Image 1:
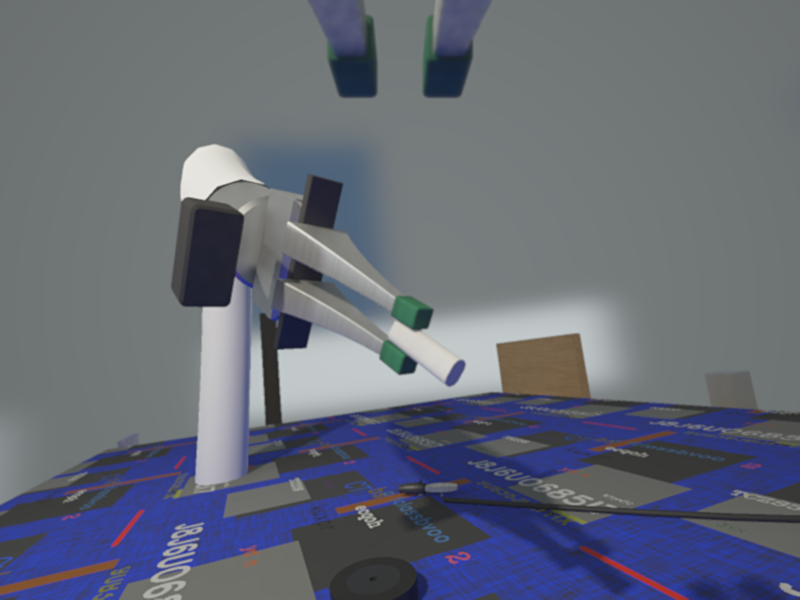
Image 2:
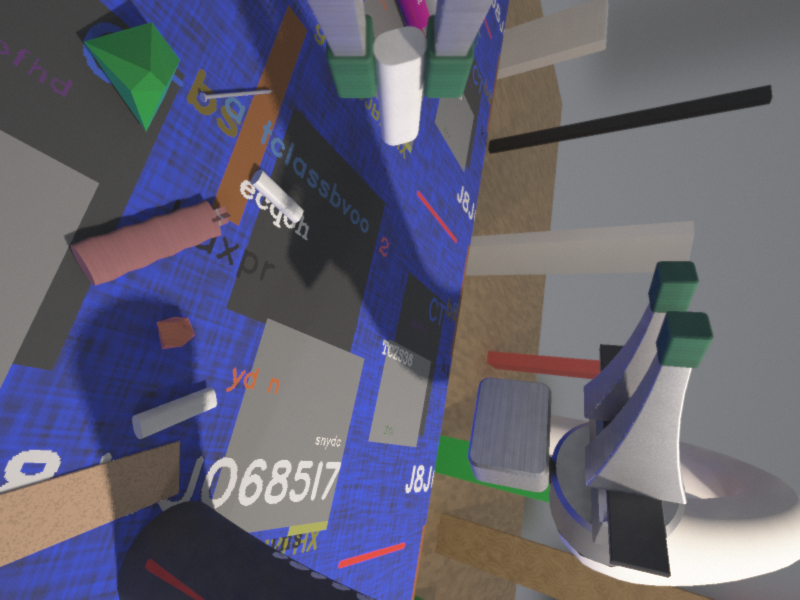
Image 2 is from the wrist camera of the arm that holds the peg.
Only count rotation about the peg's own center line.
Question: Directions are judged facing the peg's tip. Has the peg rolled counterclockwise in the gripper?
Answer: no
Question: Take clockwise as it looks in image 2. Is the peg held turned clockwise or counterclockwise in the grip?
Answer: counterclockwise
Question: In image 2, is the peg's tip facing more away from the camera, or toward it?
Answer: away
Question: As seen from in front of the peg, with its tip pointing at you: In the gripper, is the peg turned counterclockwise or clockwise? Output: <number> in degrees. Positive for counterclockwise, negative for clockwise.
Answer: -16
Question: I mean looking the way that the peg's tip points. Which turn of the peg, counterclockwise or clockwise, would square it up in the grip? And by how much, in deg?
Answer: 16° clockwise
